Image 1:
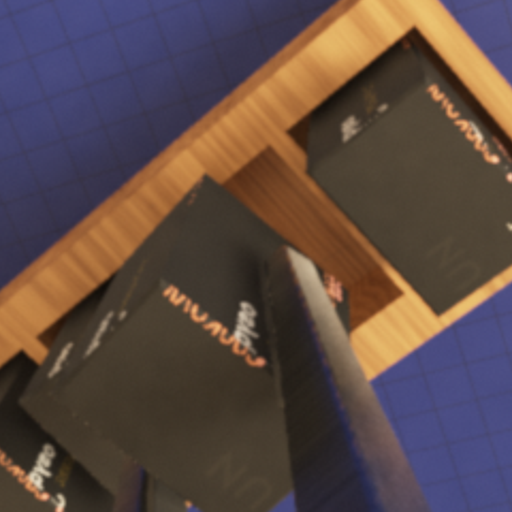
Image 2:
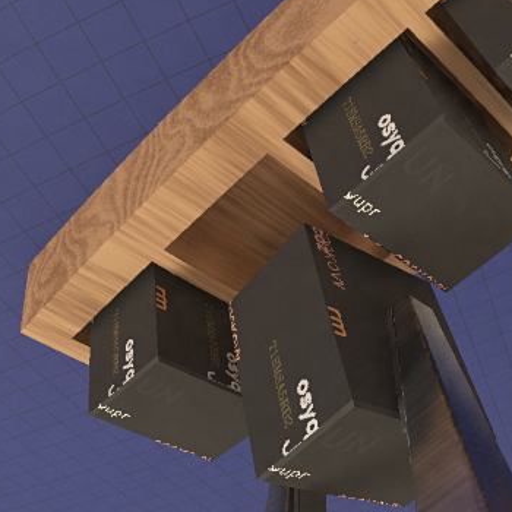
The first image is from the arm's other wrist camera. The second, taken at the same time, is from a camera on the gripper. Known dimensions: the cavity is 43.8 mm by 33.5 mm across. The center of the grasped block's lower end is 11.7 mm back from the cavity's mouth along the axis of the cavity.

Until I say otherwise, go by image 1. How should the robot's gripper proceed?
Turn the grasped block 7.7 degrees clockwise, as seen from its tail end. Move the grasped block 9 mm to the right. Then slide it straight in.
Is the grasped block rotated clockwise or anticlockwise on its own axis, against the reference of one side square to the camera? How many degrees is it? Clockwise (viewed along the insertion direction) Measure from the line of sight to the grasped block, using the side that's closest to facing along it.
27.7 degrees clockwise
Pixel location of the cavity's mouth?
(278, 266)
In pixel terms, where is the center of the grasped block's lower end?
(234, 276)
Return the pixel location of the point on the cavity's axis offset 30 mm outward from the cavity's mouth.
(268, 343)
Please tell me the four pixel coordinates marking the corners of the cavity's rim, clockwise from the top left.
(153, 239), (269, 144), (405, 293), (287, 379)
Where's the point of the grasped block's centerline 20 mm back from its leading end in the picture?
(221, 329)
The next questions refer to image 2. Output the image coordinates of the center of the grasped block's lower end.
(331, 291)
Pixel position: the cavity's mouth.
(285, 249)
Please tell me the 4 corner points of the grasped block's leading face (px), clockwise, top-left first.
(303, 223), (424, 281), (354, 346), (232, 300)
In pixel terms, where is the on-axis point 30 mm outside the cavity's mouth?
(309, 352)
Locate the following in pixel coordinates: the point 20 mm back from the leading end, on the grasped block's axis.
(351, 361)
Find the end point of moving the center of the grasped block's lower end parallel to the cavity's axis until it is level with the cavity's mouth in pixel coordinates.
(320, 255)
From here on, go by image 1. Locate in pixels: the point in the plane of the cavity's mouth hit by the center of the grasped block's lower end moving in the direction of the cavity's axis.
(240, 250)
